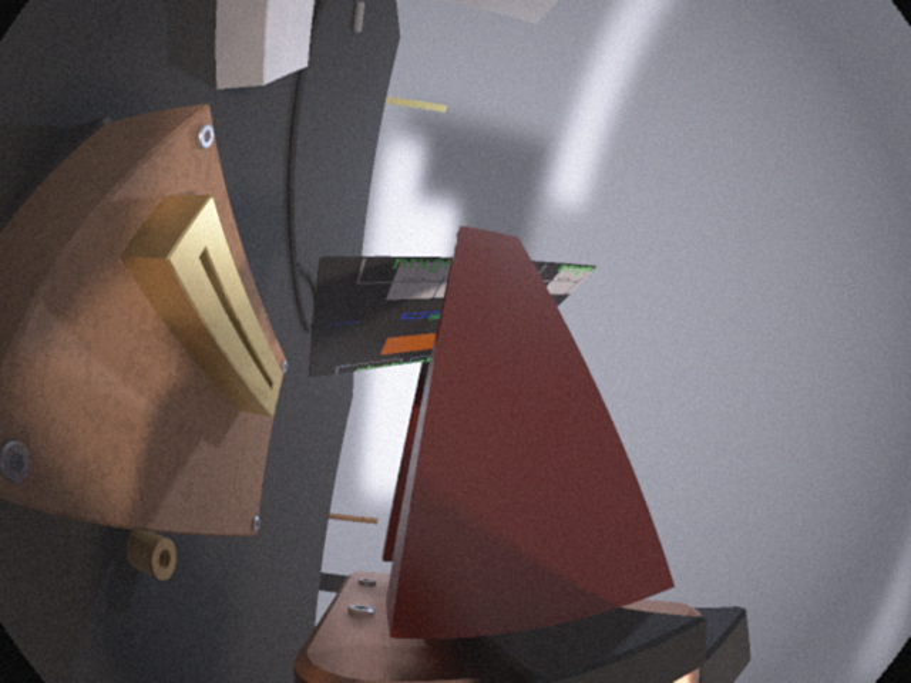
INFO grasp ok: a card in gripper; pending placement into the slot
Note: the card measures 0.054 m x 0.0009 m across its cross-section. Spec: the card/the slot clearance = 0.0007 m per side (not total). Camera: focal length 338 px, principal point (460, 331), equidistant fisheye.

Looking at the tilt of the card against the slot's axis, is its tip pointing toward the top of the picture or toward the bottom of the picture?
down

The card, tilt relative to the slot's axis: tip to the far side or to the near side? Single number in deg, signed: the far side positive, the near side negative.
-20

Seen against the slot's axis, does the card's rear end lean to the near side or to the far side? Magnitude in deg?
20° to the far side

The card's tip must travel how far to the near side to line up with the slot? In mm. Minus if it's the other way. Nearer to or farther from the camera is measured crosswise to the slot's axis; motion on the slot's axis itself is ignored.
11.6

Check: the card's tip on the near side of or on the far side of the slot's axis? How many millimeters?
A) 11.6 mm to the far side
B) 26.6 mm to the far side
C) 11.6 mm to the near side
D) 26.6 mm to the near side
A
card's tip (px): (311, 331)
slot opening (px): (244, 337)
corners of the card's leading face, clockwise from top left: (318, 261), (319, 264), (309, 375), (308, 373)
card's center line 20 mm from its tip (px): (383, 325)
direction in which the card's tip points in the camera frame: [-0.85, 0.09, -0.52]
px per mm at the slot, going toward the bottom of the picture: 4.3
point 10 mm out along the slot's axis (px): (282, 343)
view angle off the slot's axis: 65°
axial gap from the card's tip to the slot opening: 13.8 mm
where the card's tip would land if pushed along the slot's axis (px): (263, 325)
